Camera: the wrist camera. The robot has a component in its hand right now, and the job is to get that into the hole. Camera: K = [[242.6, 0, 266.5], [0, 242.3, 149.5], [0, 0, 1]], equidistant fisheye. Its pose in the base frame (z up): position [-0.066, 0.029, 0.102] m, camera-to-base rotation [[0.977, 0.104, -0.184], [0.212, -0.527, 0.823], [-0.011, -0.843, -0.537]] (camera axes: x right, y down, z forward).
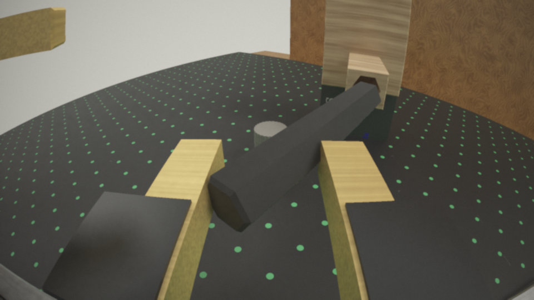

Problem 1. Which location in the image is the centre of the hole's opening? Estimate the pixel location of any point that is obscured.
(366, 89)
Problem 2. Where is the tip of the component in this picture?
(367, 96)
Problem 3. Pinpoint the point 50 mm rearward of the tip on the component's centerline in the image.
(318, 135)
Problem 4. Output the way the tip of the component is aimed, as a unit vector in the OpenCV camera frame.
[0.65, -0.44, 0.62]
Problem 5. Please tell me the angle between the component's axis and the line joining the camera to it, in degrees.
25°
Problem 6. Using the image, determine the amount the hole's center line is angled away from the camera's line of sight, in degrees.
17°
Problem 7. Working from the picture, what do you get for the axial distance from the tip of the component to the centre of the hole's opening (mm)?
12.5 mm
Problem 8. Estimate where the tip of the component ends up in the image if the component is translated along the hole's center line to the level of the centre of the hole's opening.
(366, 88)
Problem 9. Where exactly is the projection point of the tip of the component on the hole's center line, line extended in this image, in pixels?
(367, 96)
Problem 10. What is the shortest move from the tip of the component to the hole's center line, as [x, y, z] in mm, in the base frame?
[0.0, 0.0, -0.1]
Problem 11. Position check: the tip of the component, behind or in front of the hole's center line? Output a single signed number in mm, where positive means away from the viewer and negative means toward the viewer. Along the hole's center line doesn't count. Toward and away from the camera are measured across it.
-0.1
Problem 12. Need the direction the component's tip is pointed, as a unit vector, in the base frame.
[0.47, 0.88, 0.03]
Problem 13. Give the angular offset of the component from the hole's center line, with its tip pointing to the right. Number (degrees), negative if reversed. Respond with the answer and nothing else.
21
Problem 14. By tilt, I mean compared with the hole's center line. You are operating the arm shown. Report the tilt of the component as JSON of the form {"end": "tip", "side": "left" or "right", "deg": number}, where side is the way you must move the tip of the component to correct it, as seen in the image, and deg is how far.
{"end": "tip", "side": "left", "deg": 21}
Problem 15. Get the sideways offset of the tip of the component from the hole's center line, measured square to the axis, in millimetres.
0.1 mm
